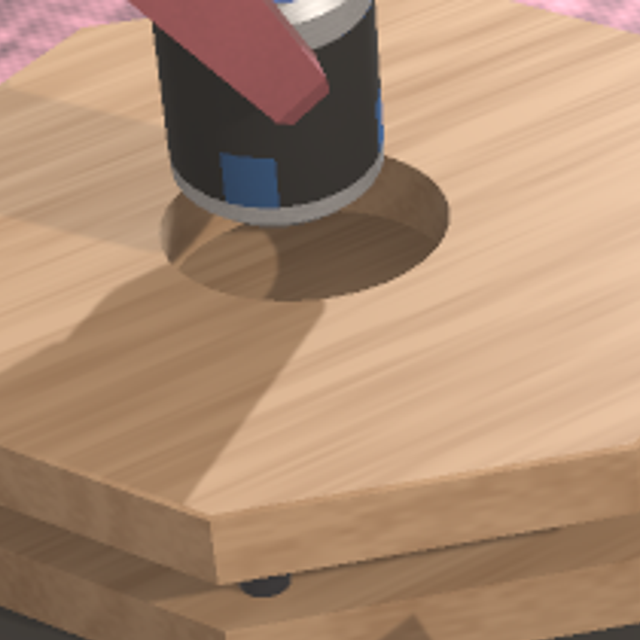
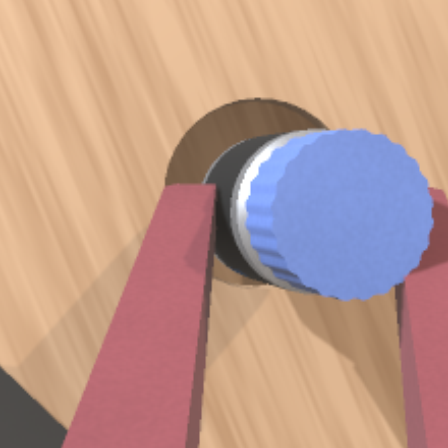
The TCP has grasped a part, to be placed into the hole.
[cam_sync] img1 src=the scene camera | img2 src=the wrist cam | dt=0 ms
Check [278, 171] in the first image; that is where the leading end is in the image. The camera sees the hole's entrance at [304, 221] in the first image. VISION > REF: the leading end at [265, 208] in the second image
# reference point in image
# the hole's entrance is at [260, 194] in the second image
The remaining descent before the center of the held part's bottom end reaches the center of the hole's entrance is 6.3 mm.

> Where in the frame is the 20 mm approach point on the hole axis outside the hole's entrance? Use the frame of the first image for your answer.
[286, 44]
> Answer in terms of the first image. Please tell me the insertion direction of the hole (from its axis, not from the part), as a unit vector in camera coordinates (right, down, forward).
[0.03, 0.76, 0.65]
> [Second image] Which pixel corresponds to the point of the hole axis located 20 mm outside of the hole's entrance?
[276, 194]
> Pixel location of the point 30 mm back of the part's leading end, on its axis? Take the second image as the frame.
[329, 213]
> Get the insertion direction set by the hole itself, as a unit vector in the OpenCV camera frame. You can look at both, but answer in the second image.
[-0.14, -0.03, 0.99]
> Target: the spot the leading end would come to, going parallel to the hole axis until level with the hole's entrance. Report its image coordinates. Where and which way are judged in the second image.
[260, 207]
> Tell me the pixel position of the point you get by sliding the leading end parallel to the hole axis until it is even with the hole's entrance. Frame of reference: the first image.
[284, 224]
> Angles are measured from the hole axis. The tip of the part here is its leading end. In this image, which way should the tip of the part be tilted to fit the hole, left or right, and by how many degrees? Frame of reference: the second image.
Right, 9 degrees
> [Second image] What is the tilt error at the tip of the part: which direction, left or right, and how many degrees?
Left, 9°
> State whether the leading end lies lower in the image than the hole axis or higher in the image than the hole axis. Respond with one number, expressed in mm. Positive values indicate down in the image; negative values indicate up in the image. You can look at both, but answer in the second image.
+2.1
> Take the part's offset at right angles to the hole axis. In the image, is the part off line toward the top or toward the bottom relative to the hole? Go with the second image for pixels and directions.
Toward the bottom
